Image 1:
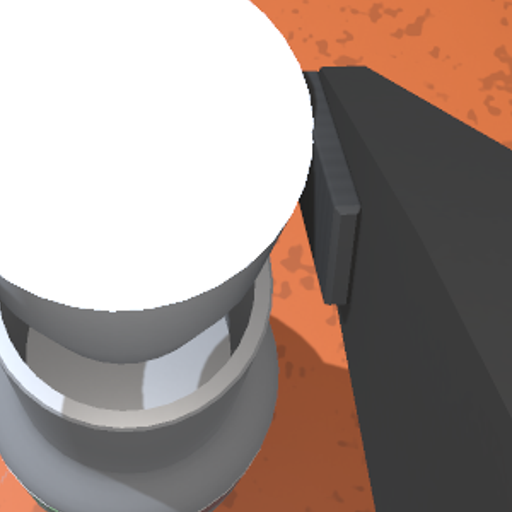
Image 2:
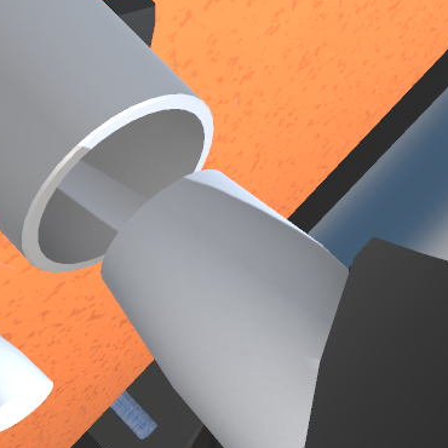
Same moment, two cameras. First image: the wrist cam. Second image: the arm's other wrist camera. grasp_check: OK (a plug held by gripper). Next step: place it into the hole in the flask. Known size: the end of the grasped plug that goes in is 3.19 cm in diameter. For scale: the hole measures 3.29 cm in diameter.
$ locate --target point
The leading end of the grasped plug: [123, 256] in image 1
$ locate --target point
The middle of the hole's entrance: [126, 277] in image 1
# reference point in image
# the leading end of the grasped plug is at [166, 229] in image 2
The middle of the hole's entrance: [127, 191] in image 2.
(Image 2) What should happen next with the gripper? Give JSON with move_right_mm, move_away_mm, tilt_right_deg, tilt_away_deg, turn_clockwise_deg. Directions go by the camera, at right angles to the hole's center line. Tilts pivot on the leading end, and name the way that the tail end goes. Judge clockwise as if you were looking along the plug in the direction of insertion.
{"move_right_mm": -0.2, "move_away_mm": 0.2, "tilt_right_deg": 0, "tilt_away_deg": 0, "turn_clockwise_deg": 0}
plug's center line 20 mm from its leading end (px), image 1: [121, 197]
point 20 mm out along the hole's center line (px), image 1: [125, 226]
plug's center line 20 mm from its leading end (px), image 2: [252, 319]
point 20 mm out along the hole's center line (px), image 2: [211, 278]
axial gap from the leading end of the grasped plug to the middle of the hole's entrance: 9.3 mm
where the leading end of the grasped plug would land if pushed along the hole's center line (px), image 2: [127, 189]
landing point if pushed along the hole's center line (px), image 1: [124, 278]
